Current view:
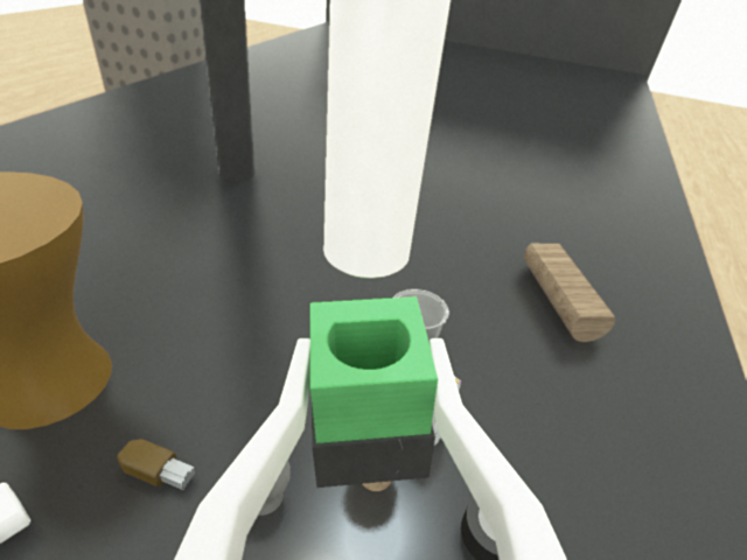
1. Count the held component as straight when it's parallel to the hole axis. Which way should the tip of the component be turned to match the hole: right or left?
Right

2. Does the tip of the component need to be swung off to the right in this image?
Yes.

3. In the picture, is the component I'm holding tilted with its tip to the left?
Yes

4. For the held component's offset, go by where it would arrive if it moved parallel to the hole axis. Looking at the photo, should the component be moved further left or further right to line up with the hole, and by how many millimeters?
Further right, 1.1 mm

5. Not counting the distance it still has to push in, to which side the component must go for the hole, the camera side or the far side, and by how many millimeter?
To the camera side, 10.1 mm.

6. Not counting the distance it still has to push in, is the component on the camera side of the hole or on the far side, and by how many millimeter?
On the far side, 10.1 mm.
